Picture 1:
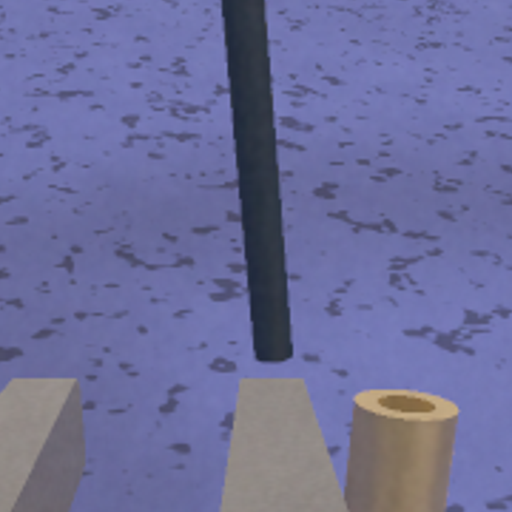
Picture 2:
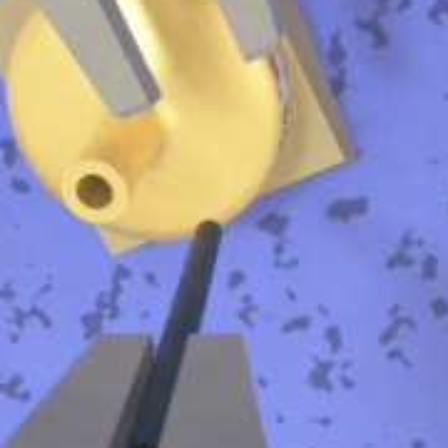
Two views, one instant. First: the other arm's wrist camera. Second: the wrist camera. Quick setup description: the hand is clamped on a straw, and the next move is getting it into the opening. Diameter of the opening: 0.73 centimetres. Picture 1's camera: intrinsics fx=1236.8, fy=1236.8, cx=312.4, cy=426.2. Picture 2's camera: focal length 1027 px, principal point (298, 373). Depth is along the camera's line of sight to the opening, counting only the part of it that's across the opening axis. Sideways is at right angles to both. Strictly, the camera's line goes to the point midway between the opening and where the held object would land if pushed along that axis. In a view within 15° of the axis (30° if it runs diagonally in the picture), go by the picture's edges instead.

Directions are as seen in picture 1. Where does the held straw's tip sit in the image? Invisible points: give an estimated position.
(273, 355)
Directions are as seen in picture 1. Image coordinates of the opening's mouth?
(406, 404)
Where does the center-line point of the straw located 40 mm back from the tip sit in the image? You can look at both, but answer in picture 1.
(247, 49)
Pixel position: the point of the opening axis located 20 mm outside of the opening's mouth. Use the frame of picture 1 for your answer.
(426, 243)
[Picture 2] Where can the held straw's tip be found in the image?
(209, 232)
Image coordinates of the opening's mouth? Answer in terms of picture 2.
(94, 192)
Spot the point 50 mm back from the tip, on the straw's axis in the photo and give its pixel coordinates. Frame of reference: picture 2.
(182, 328)
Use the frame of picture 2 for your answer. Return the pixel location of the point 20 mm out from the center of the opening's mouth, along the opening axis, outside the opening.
(64, 239)
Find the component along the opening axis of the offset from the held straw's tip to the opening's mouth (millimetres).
0.6 mm
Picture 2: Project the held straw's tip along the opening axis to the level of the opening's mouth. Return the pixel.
(209, 231)
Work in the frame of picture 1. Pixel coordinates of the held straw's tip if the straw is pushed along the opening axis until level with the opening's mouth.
(273, 360)
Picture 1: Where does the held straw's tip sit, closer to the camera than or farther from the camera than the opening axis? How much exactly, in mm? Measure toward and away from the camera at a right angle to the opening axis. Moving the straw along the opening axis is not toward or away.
farther, 14.7 mm
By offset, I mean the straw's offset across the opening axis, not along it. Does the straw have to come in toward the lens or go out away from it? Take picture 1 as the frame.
in
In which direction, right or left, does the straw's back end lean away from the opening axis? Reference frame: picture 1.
left
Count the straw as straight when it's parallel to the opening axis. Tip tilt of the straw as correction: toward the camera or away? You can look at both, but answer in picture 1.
As correction, the tip should be tilted 7° toward the camera.
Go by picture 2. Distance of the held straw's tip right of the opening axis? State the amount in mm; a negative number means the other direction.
22.7
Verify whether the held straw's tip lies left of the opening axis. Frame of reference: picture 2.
no
